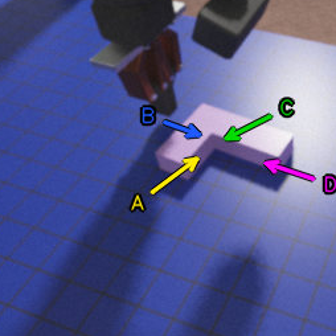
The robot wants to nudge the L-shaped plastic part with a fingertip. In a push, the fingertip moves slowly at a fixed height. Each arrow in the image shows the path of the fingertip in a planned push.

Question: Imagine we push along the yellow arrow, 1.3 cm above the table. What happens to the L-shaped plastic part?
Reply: It slides along with almost no turn.
